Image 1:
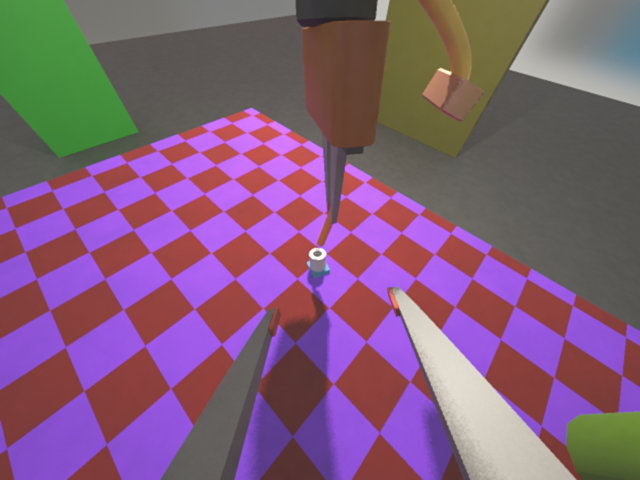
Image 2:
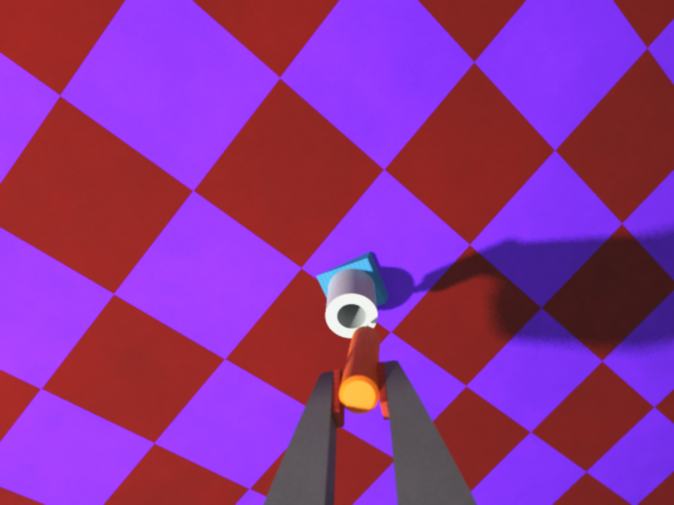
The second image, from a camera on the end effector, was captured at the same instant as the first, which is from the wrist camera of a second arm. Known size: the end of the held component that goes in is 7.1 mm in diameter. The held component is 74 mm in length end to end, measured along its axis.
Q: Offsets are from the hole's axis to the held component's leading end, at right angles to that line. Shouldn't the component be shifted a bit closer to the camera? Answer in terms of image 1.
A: No
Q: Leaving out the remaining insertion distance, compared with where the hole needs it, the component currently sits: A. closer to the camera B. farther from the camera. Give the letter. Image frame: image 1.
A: A
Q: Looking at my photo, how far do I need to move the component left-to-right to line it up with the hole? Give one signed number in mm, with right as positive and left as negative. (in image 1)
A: +2.9 mm
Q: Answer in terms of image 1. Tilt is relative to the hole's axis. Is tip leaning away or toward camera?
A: toward
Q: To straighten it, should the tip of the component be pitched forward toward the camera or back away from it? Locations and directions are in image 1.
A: The tip should be pitched back away from the camera.
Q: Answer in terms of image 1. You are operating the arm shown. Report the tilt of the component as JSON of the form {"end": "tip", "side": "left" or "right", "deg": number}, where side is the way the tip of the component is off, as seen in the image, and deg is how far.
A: {"end": "tip", "side": "left", "deg": 19}
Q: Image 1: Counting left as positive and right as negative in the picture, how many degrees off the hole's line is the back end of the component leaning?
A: -19°
